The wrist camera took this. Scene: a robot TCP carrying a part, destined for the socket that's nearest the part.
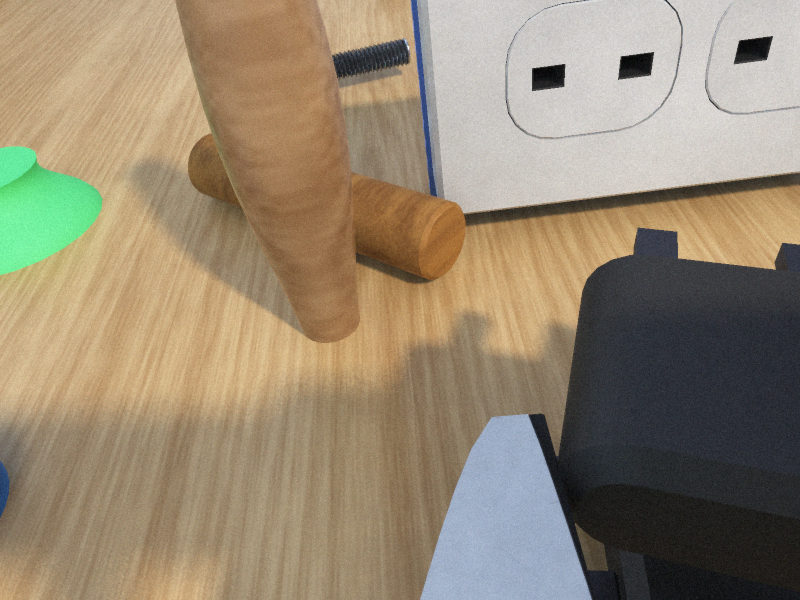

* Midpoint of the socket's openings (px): (592, 71)
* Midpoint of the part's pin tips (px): (725, 245)
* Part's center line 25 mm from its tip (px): (737, 350)
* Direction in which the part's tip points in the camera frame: [0.30, -0.64, 0.71]
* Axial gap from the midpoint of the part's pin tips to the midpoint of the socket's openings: 73.3 mm
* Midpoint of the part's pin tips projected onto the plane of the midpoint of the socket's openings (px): (600, 74)
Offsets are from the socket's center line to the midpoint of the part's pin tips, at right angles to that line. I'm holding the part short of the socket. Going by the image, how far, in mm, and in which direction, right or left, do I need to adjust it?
2.3 mm, left
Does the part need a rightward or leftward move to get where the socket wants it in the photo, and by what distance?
Leftward, 2.3 mm
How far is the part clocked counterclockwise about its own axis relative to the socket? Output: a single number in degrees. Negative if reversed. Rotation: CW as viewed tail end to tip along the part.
-3
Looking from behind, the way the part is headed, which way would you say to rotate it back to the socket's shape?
Counterclockwise.
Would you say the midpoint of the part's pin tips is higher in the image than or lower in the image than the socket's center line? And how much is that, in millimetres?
0.7 mm lower
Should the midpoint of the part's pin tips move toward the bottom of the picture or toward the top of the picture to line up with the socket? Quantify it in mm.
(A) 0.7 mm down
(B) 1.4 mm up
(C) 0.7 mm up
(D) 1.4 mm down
C
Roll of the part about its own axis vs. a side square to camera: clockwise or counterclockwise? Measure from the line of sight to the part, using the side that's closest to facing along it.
Clockwise
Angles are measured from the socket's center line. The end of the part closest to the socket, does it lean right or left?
It leans right.
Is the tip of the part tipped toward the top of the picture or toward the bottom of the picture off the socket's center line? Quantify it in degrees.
1° up
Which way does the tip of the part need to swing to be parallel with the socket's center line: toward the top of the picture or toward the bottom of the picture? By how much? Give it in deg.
1° down
